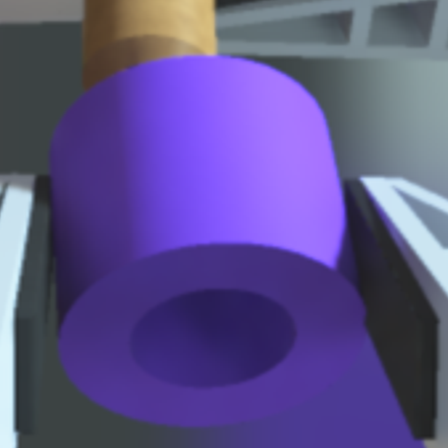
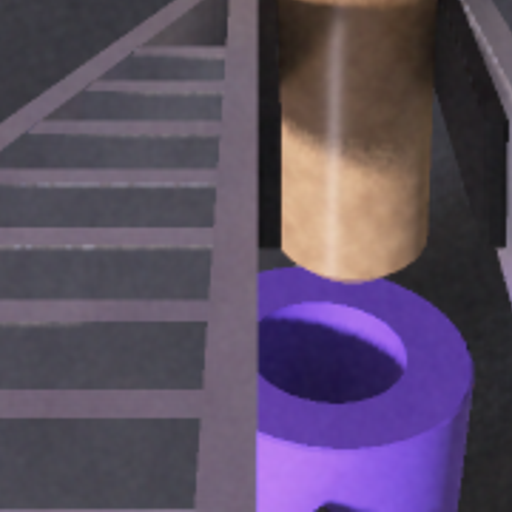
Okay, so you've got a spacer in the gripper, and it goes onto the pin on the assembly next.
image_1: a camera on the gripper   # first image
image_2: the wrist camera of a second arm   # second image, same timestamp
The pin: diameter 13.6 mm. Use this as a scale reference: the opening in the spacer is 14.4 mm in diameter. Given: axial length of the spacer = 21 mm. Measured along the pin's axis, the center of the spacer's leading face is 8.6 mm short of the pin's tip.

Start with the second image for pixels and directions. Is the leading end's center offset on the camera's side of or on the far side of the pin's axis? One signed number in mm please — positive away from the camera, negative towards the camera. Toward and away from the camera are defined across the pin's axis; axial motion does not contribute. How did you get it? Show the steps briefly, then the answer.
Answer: The second image: leading end at (326, 350), pin at (350, 248)
The first image: leading end at (187, 151), pin at (149, 95)
Let g be the gap along the axis, d the offset away from the second image's camera, and s the offset to the right in the second image
s ≈ -1.9 mm
In the second image it looks 9.0 mm out along the axis: 0.8 g - 0.61 d = 9.0
In the first image it looks 3.5 mm across the axis (right is positive): -1.0 d + 0.02 s = 3.5
Solving: g = 8.6 mm, d = -3.5 mm
Answer: -3.5
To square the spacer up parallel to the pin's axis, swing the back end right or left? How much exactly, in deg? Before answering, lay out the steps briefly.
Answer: Leading end at (326, 350)
10 mm back along its center line: (317, 443)
If it were straight, that would be at (325, 438)
The difference has a component of 7.2 px left
At about 10.94 px/mm, that's 7.2 / 10.94 = 0.7 mm
Its back end leans asin(0.7 / 10) = 4° that way, so its leading end points right
Answer: Right, 4°
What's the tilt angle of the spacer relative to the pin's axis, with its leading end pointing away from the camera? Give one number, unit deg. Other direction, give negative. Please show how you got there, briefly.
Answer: Leading end at (326, 350)
10 mm back along its center line: (317, 443)
If it were straight, that would be at (325, 438)
The difference has a component of 5.6 px towards the camera
At about 7.94 px/mm, that's 5.6 / 7.94 = 0.7 mm
Its back end leans asin(0.7 / 10) = 4° that way, so its leading end points away from the camera
Answer: 4
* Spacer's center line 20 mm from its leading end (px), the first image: (210, 326)
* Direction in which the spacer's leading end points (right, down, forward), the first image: [-0.03, -0.66, 0.75]
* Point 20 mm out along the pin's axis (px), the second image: (346, 424)
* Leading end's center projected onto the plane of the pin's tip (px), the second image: (328, 272)
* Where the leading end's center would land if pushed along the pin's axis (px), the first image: (185, 81)
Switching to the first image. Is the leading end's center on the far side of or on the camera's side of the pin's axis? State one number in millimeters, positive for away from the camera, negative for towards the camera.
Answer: -2.0
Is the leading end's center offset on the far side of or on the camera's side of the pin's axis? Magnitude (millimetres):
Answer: Camera's side, 2.0 mm
